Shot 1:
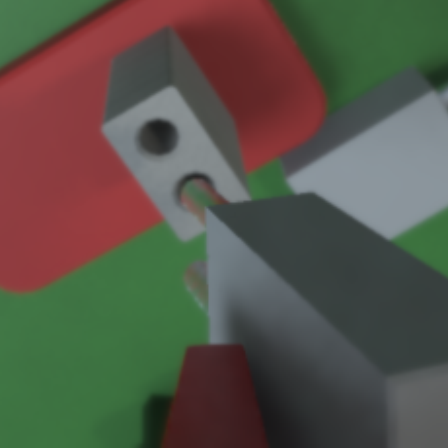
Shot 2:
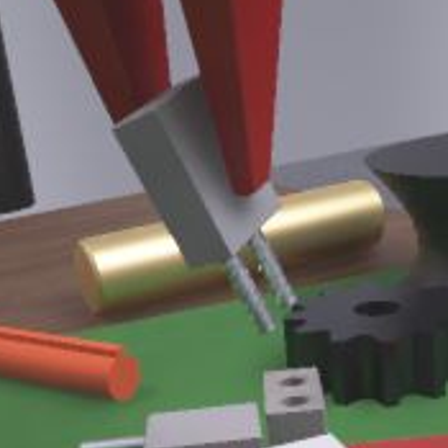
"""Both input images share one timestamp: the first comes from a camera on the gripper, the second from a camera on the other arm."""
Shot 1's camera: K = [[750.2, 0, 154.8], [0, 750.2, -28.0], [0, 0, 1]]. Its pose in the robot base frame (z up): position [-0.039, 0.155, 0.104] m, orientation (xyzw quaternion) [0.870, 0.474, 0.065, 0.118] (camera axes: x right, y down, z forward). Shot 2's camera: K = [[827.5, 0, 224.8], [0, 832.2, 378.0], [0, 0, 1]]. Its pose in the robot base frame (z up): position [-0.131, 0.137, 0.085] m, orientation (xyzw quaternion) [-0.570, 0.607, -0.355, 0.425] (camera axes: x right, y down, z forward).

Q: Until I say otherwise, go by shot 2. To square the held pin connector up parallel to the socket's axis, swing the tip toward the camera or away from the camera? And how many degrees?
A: 3 deg toward

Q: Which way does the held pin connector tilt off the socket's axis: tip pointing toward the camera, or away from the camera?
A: away

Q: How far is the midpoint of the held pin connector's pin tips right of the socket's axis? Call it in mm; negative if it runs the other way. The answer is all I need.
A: -1.3

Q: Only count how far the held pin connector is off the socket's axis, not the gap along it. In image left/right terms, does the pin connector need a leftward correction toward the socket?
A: No

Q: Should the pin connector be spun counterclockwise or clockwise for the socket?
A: Counterclockwise

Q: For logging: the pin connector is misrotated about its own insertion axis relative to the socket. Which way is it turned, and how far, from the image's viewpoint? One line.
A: clockwise 32 degrees

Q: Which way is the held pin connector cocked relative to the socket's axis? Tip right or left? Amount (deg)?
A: 21 deg right

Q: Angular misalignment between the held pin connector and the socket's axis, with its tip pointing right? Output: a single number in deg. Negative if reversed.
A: 21

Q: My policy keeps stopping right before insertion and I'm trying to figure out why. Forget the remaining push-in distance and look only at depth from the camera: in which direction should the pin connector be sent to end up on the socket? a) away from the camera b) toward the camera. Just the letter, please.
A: b

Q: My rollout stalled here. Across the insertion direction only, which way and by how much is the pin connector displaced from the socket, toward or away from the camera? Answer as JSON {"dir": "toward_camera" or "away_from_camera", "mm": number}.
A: {"dir": "away_from_camera", "mm": 0.7}
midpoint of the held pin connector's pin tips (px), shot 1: [197, 235]
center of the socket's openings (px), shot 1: [178, 166]
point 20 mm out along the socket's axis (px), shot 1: [185, 283]
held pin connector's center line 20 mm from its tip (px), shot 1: [291, 337]
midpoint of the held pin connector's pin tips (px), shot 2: [278, 316]
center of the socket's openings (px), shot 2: [292, 389]
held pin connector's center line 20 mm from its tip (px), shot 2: [222, 210]
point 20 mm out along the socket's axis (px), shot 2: [282, 276]
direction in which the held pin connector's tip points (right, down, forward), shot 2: [0.46, 0.80, 0.38]
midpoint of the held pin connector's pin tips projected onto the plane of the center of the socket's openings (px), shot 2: [285, 388]
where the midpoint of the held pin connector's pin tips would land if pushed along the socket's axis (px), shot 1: [191, 166]

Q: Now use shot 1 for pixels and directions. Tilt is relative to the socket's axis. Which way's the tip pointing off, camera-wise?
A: Away from the camera.

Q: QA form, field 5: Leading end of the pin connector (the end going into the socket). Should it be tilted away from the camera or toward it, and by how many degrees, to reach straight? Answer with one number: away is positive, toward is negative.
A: -13°

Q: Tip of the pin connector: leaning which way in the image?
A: Left

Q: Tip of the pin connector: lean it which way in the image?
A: Right
